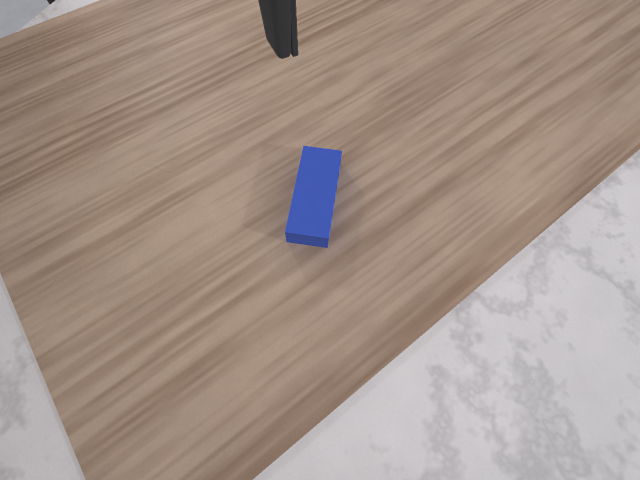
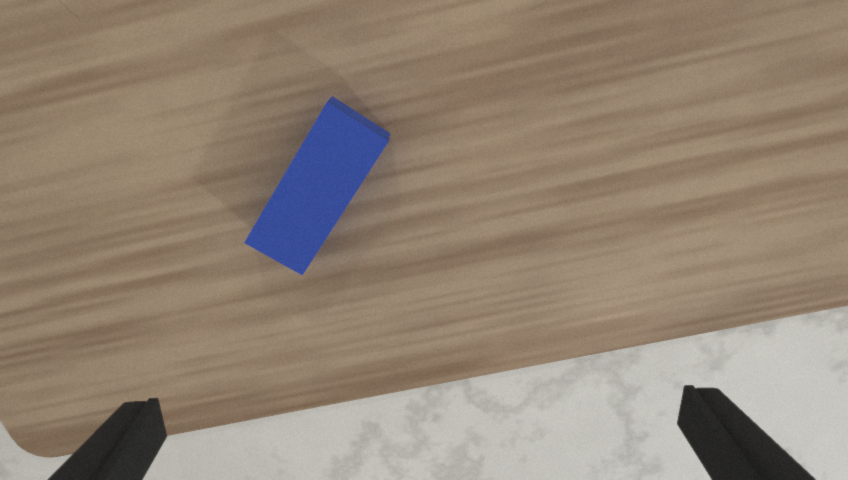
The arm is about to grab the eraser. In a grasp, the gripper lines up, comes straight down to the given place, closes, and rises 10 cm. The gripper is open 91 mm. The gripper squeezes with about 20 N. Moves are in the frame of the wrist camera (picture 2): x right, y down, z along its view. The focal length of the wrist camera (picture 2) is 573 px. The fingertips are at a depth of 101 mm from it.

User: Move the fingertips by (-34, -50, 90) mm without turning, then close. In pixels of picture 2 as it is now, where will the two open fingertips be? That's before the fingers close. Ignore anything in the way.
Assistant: (184, 182) and (458, 176)

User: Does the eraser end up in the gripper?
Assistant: Yes.

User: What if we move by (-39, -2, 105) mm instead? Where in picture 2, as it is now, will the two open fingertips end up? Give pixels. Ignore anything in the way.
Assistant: (188, 320) and (442, 314)

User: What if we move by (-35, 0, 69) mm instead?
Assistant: (152, 344) and (459, 337)

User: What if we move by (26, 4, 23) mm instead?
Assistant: (330, 403) and (751, 393)
